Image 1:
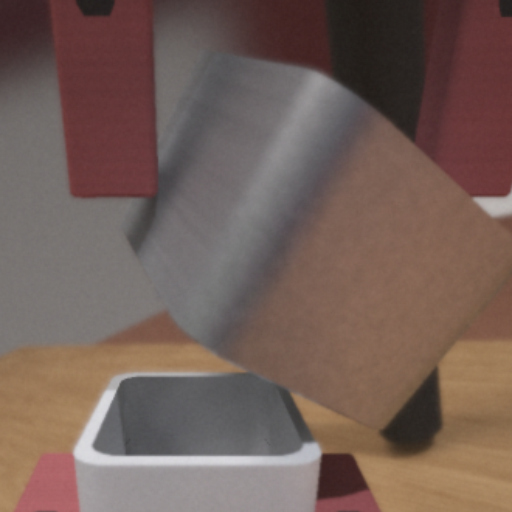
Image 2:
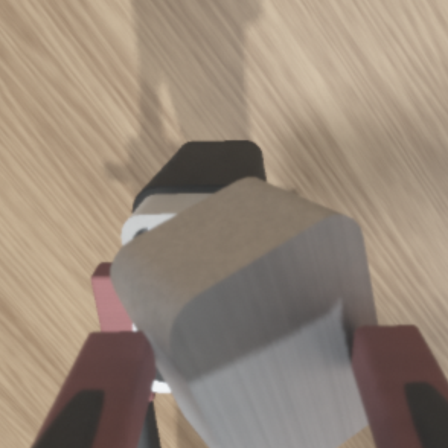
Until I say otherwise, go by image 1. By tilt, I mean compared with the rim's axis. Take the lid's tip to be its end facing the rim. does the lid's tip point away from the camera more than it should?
yes
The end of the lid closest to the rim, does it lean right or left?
It leans left.
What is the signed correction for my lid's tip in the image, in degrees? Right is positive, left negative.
30°
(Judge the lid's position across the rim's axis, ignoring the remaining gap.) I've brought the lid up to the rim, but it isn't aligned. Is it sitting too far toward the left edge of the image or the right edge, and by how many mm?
The right edge, 6.1 mm
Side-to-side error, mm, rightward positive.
6.1 mm
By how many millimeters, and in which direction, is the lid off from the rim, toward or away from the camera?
4.3 mm away from the camera
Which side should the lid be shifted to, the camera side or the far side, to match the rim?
The camera side, 4.3 mm.
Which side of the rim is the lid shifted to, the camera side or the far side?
The far side, 4.3 mm.
